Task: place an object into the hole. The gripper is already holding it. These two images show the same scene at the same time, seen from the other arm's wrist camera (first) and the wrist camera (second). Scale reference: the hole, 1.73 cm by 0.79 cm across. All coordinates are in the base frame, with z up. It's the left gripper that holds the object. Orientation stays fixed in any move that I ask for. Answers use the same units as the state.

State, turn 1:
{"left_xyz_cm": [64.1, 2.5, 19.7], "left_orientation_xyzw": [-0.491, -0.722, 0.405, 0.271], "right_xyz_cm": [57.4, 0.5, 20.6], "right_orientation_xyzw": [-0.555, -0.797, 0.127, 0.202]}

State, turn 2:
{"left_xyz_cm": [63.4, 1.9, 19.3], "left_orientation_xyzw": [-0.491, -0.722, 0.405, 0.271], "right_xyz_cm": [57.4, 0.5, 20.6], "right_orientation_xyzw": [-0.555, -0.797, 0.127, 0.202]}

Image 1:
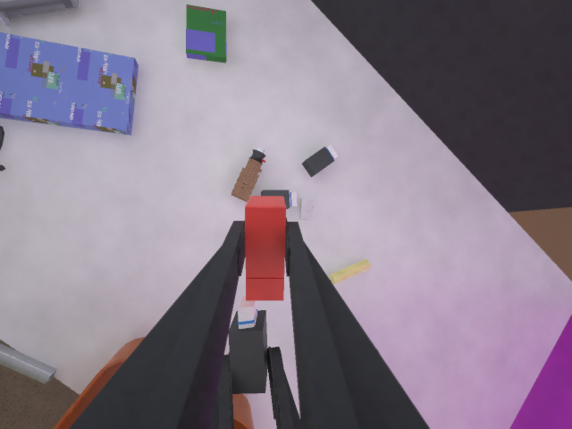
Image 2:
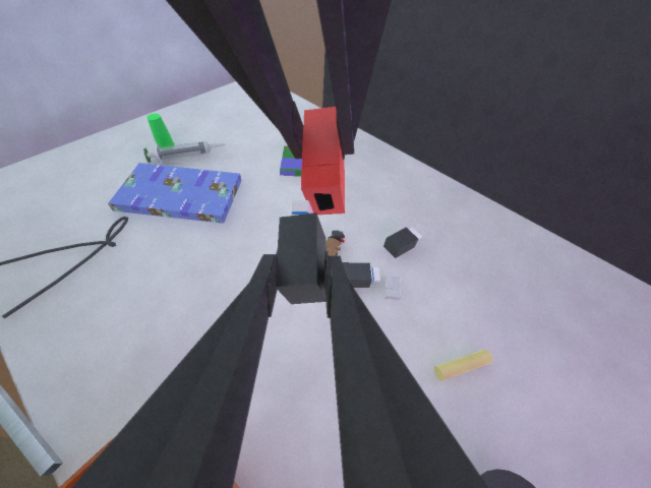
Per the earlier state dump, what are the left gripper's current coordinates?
[63.4, 1.9, 19.3]
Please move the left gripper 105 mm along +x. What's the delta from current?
[10.5, 0.0, 0.0]
